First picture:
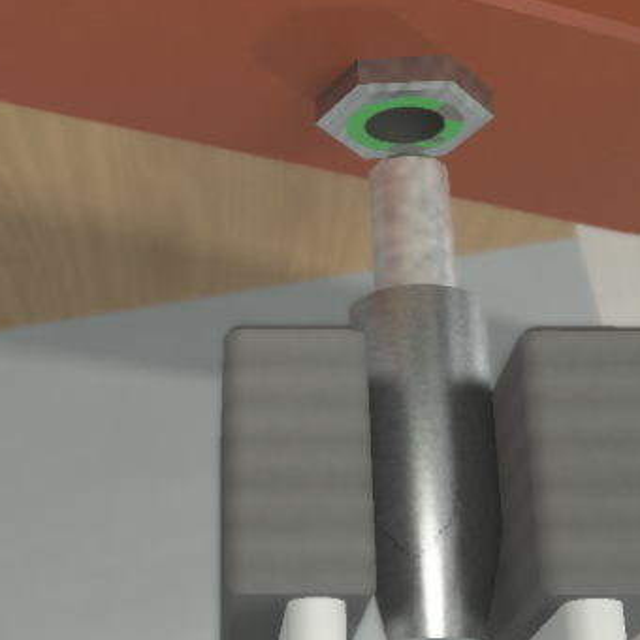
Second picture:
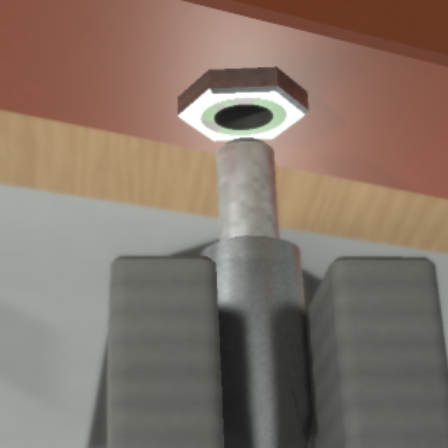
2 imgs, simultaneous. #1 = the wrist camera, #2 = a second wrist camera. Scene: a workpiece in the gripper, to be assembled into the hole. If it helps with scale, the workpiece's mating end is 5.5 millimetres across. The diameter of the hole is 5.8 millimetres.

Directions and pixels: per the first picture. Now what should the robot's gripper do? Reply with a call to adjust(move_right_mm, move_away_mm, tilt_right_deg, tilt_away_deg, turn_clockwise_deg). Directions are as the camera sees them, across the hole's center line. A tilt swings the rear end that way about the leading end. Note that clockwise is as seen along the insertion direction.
adjust(0.0, 0.0, 0, 0, 0)
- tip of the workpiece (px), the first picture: (407, 163)
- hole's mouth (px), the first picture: (404, 125)
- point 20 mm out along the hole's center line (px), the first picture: (420, 395)
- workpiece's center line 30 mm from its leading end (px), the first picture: (433, 598)
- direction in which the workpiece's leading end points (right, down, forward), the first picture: [0.00, -0.88, 0.48]
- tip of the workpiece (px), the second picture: (244, 145)
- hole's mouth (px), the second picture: (243, 117)
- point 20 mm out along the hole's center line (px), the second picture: (254, 317)
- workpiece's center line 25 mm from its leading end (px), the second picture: (259, 407)
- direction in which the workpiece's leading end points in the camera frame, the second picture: [0.00, -0.89, 0.46]
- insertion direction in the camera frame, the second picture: [0.00, -0.89, 0.46]
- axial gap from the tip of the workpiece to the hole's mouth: 3 mm
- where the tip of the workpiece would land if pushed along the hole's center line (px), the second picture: (243, 116)
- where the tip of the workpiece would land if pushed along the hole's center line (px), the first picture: (405, 125)
